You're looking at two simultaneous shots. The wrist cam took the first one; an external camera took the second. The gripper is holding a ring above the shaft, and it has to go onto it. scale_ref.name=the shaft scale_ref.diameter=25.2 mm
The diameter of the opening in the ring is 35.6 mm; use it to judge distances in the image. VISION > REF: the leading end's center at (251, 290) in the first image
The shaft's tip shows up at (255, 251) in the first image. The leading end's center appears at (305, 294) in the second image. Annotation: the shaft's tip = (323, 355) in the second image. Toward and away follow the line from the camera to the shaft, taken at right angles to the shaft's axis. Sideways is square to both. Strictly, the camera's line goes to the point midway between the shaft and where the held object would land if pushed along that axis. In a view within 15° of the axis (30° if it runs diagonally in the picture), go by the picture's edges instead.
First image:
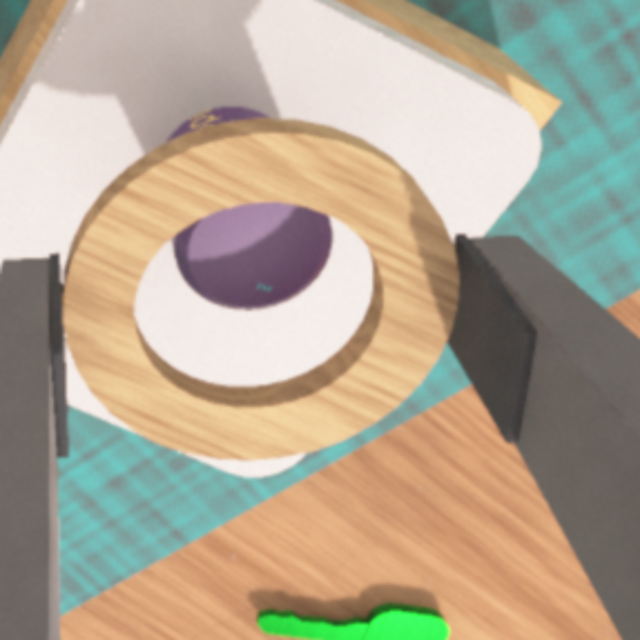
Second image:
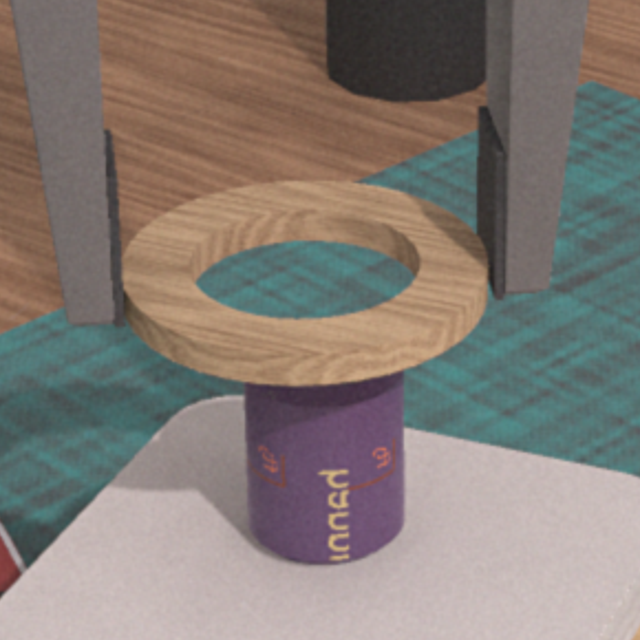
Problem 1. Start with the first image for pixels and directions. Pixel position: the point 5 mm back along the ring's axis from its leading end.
(257, 308)
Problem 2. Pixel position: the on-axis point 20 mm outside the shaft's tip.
(280, 321)
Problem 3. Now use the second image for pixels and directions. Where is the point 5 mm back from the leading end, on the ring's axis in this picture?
(305, 265)
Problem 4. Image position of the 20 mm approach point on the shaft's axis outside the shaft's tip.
(321, 242)
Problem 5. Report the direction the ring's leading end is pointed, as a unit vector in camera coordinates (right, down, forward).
[-0.02, 0.89, 0.45]
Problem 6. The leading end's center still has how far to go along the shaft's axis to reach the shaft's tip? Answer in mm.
11.2 mm
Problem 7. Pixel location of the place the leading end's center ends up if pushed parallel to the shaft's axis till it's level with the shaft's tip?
(307, 357)
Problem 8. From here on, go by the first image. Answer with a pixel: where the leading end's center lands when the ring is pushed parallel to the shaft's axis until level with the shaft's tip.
(238, 252)
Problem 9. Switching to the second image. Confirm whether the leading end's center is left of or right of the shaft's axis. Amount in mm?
left, 2.5 mm
